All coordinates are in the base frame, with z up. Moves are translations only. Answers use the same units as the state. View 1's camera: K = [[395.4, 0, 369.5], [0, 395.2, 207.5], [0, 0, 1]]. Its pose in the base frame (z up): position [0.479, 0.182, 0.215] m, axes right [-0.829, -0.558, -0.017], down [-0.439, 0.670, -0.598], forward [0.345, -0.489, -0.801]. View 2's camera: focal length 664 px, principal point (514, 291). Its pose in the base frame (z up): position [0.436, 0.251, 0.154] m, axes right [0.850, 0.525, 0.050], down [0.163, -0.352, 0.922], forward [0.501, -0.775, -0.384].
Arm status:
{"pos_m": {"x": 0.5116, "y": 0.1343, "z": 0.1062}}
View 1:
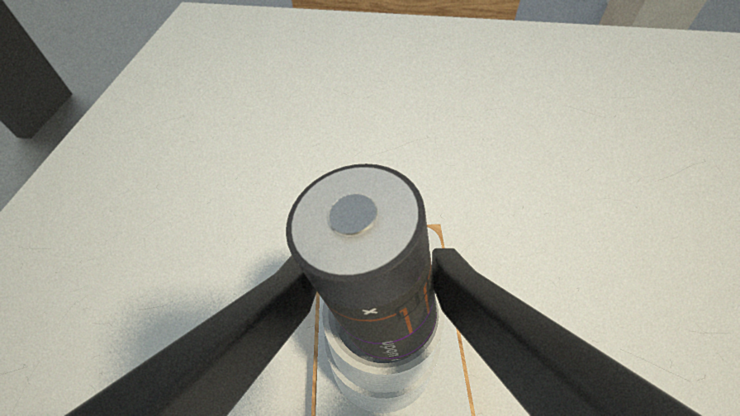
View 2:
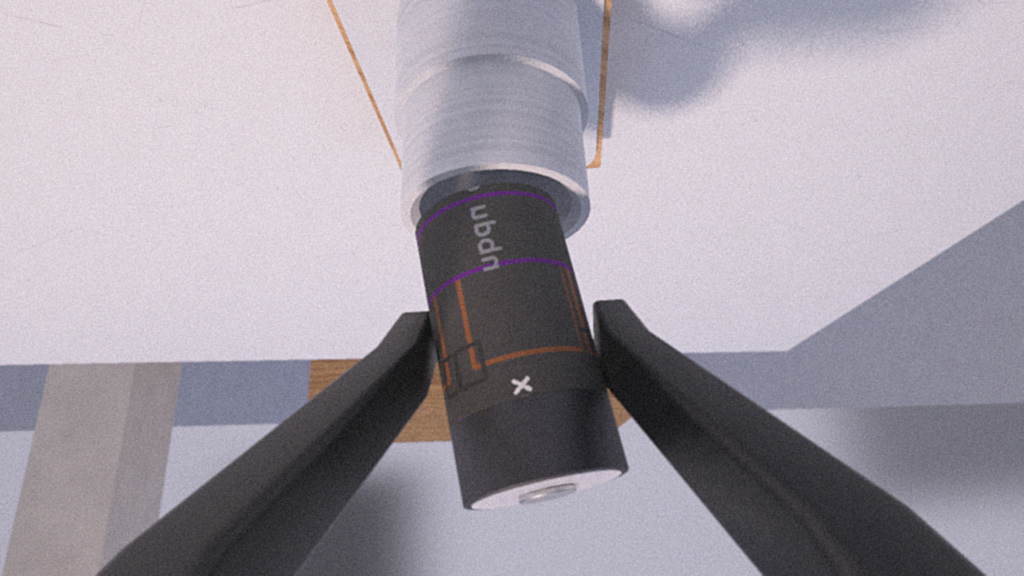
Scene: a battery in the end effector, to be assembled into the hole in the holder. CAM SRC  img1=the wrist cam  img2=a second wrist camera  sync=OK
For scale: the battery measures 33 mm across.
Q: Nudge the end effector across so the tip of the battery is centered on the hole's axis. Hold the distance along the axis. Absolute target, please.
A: {"x": 0.5146, "y": 0.1340, "z": 0.1062}
